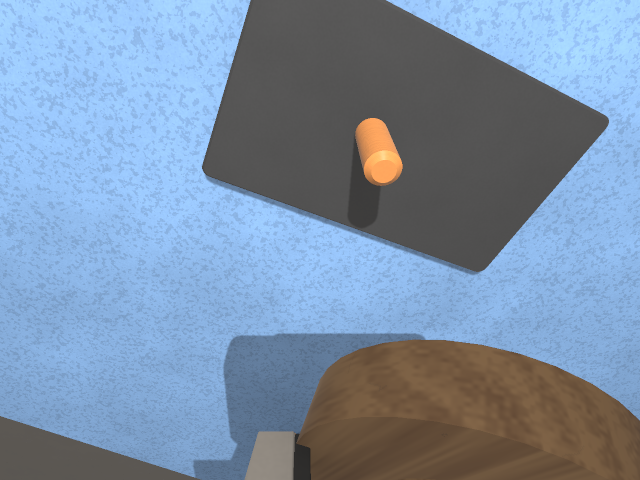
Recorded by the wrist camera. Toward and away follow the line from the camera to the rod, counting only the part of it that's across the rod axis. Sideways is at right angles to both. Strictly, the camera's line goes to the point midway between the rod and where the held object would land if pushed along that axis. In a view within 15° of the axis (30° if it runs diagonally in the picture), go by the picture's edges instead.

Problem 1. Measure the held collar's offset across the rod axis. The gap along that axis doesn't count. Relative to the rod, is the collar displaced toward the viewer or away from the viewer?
Away from the viewer
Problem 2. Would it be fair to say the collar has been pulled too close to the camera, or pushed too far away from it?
pushed
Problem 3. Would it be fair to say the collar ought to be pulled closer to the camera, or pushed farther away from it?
pulled
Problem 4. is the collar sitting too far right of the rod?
no
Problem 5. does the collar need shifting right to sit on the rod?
yes
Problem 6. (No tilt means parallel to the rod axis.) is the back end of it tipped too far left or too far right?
left
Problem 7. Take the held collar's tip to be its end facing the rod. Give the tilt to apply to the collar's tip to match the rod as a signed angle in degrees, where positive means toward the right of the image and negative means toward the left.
-20°
